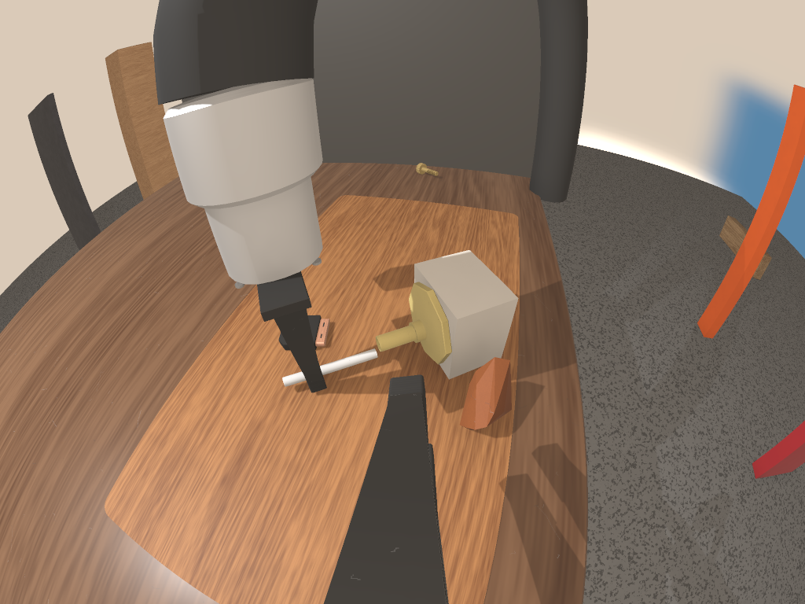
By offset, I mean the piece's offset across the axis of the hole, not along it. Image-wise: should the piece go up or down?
Up

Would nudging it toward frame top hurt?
No

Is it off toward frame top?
No
